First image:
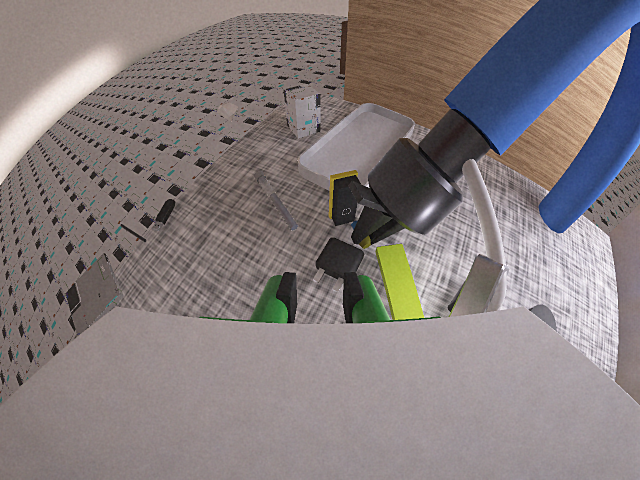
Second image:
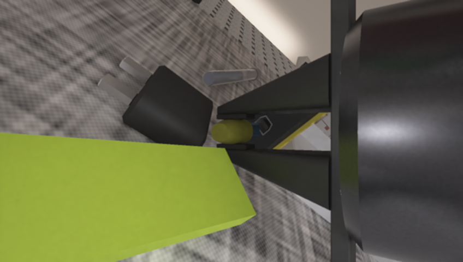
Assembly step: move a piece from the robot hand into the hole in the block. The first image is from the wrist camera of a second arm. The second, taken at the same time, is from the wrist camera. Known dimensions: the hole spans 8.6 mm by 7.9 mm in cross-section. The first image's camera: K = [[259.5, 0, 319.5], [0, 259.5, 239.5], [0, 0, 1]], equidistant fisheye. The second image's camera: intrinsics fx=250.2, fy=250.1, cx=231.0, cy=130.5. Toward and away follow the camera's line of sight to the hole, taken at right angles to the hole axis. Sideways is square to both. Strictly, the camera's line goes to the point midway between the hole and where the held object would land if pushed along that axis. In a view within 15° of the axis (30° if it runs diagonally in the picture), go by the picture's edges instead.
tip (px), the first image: (355, 222)
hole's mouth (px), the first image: (346, 211)
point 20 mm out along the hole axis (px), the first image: (353, 225)
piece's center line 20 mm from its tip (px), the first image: (362, 237)
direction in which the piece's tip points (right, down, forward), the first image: [-0.31, -0.82, 0.49]
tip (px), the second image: (253, 129)
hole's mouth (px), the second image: (263, 124)
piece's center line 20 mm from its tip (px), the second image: (232, 131)
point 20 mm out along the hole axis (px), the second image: (246, 125)
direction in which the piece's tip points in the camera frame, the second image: [0.56, -0.04, 0.82]
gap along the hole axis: 17.2 mm
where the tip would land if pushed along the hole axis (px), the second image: (267, 128)
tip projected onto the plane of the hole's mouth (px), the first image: (349, 210)

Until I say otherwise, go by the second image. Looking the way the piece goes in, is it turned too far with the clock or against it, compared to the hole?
With it

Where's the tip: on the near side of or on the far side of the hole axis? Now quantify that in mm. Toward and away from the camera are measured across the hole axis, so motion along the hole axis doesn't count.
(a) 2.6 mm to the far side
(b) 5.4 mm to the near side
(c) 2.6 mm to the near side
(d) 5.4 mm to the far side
c

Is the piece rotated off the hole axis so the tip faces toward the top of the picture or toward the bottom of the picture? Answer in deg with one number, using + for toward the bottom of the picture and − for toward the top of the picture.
0

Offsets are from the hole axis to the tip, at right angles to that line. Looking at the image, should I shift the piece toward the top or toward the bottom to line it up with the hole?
Shift it toward the top of the image.

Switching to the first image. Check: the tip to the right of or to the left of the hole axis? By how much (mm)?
3.7 mm right

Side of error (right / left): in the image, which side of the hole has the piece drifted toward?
Right
